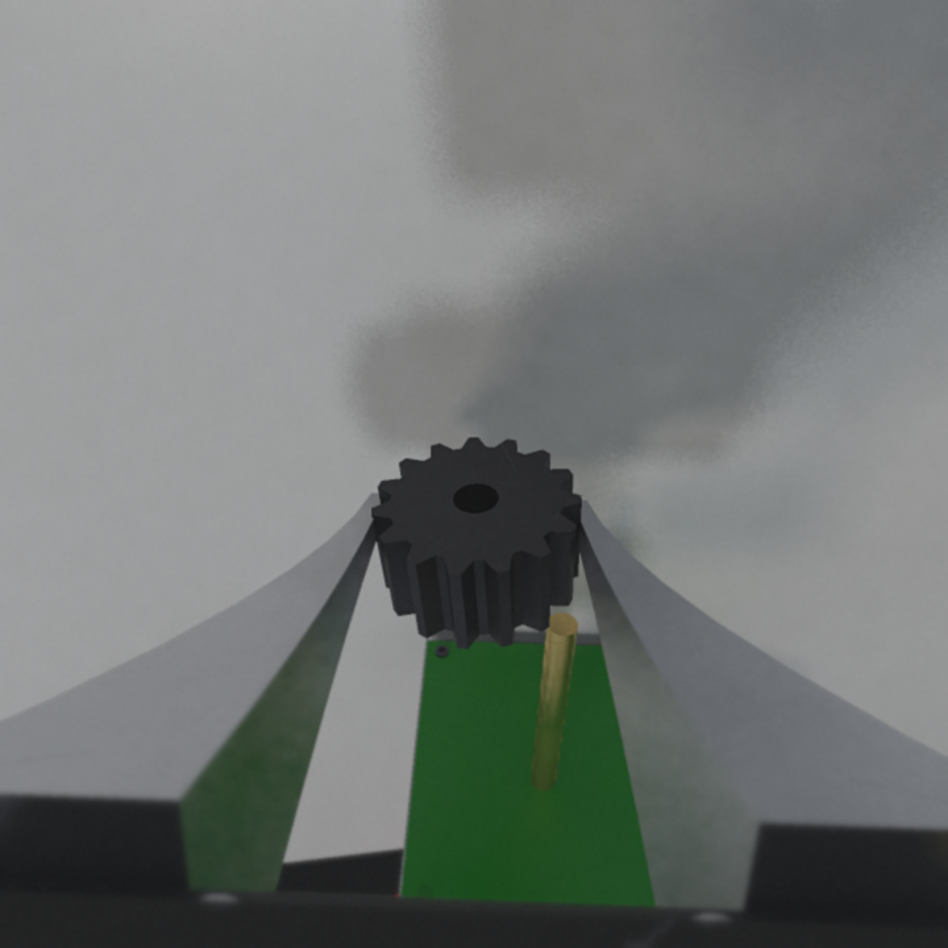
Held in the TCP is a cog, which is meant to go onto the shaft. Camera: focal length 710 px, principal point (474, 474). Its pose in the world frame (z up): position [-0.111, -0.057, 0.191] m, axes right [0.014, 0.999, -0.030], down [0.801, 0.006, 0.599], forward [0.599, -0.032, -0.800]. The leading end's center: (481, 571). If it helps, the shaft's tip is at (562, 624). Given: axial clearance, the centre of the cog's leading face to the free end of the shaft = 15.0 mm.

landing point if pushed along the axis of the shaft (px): (480, 616)
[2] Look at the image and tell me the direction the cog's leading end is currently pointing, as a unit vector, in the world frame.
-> [1.00, 0.04, -0.03]
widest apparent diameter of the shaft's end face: 31 px
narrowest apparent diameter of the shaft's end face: 23 px
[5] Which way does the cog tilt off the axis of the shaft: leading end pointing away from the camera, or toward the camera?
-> away
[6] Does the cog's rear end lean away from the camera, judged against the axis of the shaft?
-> no
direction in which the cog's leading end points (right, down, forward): [0.06, 0.78, 0.62]
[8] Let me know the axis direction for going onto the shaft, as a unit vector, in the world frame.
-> [1.00, -0.02, 0.00]
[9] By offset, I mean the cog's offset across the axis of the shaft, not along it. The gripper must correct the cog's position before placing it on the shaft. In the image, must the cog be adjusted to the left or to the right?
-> To the right
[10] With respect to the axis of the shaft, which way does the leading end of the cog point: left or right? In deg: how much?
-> right, 4 deg
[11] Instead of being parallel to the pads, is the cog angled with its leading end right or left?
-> right
